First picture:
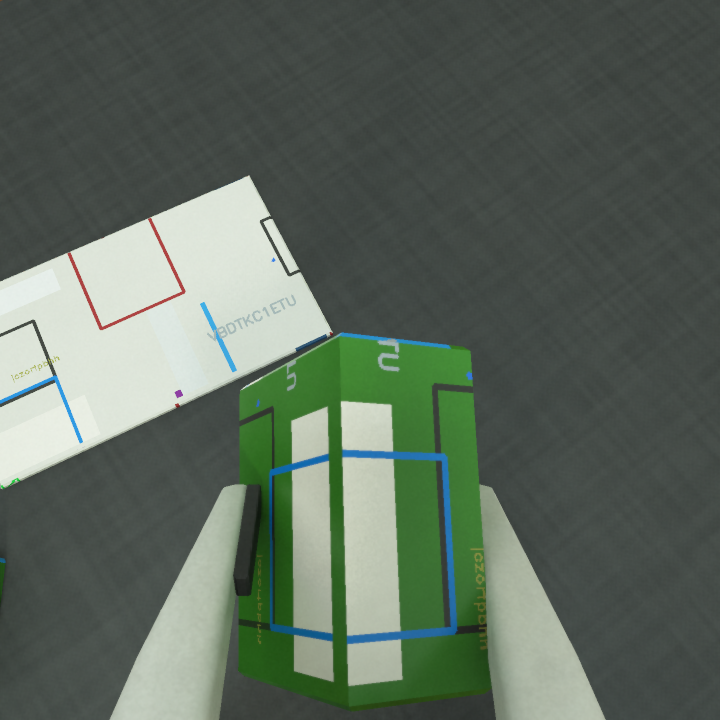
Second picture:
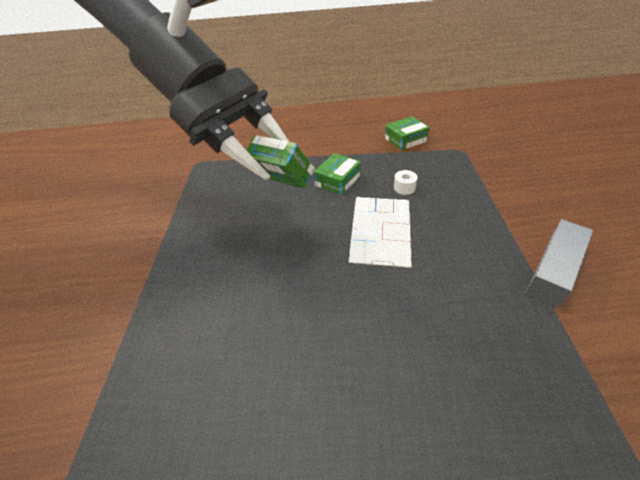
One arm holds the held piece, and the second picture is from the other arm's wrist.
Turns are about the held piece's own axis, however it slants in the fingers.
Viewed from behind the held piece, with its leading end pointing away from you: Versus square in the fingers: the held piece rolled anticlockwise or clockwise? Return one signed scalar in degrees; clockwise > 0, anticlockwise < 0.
28.3
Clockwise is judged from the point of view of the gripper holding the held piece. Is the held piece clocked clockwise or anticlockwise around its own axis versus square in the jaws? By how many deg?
28.3° clockwise
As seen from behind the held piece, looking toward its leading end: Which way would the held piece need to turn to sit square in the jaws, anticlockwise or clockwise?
Anticlockwise
